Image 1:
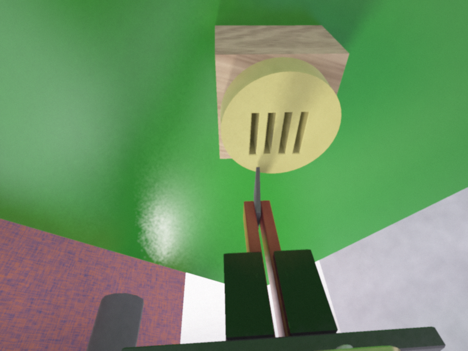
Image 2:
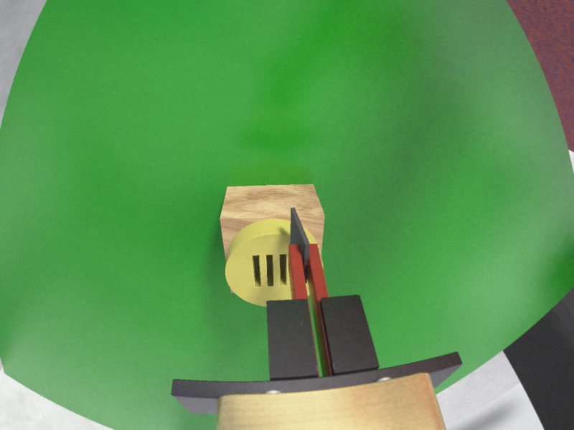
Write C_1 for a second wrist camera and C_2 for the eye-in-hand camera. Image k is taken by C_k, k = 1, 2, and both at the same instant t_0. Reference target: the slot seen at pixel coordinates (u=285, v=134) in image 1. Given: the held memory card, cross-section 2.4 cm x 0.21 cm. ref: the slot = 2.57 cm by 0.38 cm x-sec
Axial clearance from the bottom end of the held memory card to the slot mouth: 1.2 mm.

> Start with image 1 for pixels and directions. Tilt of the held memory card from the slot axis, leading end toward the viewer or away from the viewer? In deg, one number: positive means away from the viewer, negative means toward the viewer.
2
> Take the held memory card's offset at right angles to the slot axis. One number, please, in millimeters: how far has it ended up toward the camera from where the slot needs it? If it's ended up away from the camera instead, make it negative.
-28.4 mm
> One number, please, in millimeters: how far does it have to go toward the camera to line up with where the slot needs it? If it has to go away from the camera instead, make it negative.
+28.4 mm
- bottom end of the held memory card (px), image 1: x=256, y=181
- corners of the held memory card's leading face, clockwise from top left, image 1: x=256, y=166, x=259, y=166, x=257, y=194, x=253, y=194
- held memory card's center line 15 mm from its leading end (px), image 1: x=256, y=200
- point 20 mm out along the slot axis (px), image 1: x=293, y=160
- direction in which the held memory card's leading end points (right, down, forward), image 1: [0.04, -0.70, 0.71]
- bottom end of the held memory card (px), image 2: x=292, y=226
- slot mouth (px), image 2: x=269, y=271
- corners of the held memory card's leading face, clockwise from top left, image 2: x=290, y=207, x=294, y=207, x=293, y=244, x=289, y=244
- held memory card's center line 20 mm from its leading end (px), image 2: x=300, y=249
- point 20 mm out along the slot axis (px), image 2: x=271, y=295
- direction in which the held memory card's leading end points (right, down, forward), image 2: [-0.17, -0.51, 0.84]
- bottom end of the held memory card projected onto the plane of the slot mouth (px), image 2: x=291, y=225
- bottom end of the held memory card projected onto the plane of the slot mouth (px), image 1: x=256, y=180
